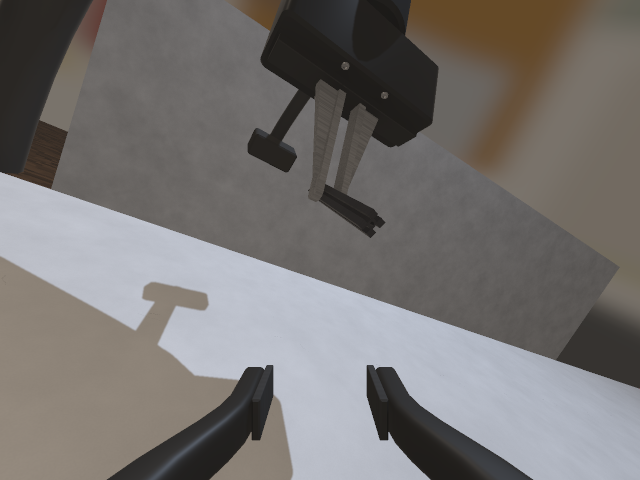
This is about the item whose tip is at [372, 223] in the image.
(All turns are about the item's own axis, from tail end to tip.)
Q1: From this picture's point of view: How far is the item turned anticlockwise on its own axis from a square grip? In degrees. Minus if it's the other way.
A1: -18.6
